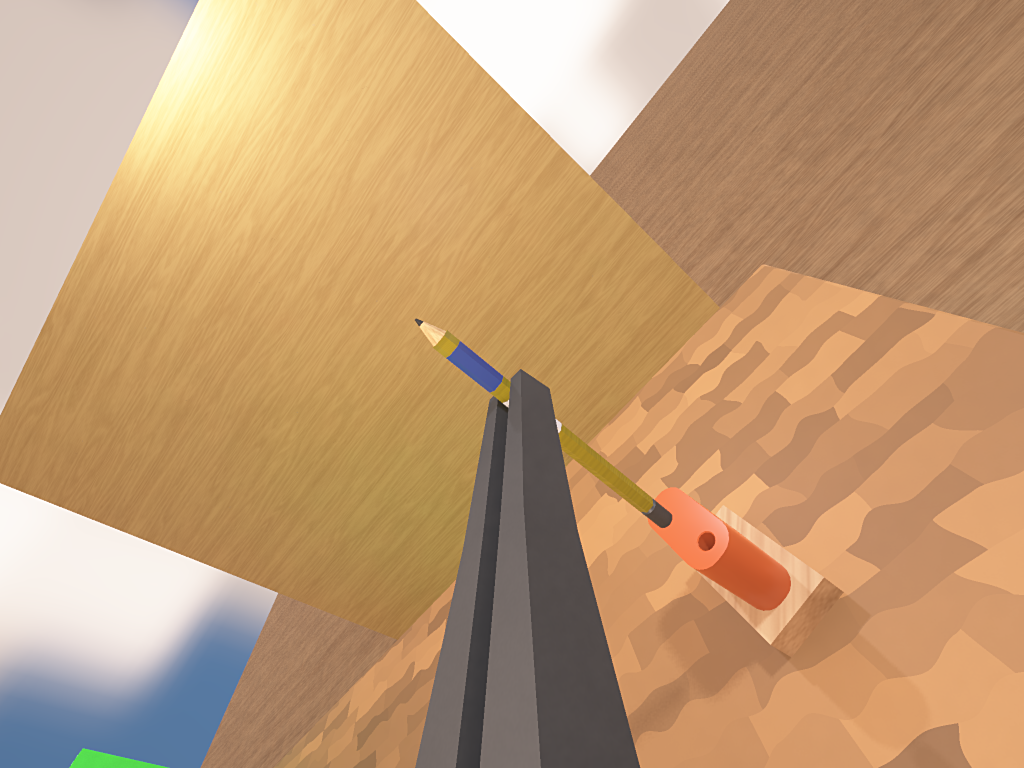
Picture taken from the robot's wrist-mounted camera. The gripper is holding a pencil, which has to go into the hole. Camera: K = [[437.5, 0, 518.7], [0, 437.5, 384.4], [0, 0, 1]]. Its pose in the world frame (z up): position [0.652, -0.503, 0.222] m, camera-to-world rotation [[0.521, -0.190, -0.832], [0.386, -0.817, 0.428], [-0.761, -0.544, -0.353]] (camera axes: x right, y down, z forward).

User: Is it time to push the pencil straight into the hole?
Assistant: Not yet. Tilt the pencil's tail end 3.8° down in the image and 2.7° towards the camera, pivoting on its leading end. Shift the pencil 2.4 mm up in the image and 3.5 mm towards the camera. Then slide it straight in.
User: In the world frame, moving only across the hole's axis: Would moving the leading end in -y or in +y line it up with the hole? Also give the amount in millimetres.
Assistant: 0.8 mm +y
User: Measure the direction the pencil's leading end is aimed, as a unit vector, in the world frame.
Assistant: [0.02, -0.08, -1.00]
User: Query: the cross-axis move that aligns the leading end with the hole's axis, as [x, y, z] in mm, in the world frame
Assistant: [4.2, 0.8, 0.0]
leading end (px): (666, 521)
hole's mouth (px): (706, 541)
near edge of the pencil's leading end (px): (670, 523)
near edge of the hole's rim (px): (713, 545)
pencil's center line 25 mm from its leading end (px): (625, 488)
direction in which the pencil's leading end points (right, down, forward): [0.74, 0.60, 0.30]
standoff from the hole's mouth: 20.2 mm
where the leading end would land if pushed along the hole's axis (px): (696, 541)
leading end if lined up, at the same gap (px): (675, 519)
